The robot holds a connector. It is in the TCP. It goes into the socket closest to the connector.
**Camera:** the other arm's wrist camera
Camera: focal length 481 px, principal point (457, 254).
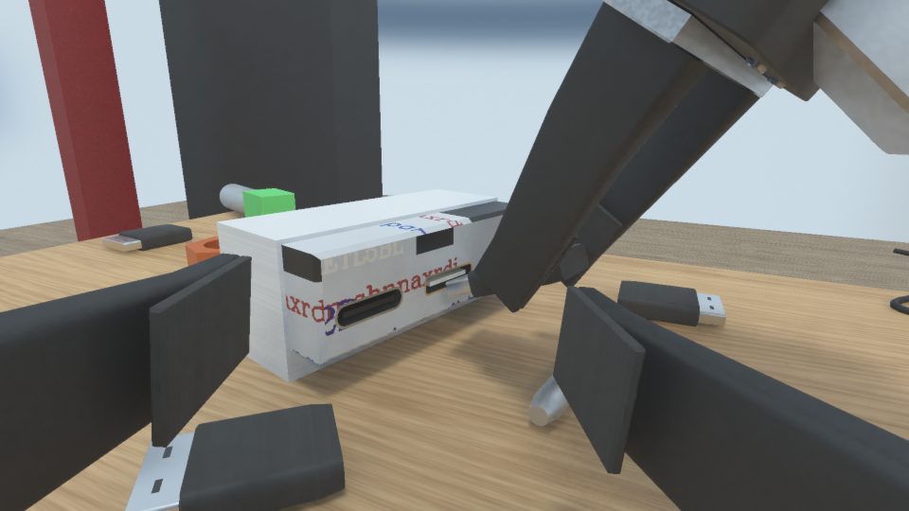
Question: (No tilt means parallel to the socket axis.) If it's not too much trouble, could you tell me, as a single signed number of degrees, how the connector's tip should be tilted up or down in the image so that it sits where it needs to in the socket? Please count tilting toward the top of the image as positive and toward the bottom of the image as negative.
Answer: +23°
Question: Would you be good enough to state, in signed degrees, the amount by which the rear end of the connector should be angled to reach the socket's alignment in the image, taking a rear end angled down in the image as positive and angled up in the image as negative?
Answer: +23°
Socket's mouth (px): (449, 278)
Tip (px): (465, 282)
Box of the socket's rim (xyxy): [425, 263, 471, 294]
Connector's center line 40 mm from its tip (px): (556, 264)
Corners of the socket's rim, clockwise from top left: (425, 278), (471, 263), (470, 277), (425, 294)
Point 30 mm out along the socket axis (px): (509, 295)
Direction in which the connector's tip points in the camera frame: [-0.81, 0.20, 0.55]
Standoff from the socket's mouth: 8.5 mm
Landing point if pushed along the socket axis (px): (449, 278)
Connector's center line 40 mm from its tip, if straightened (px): (553, 307)
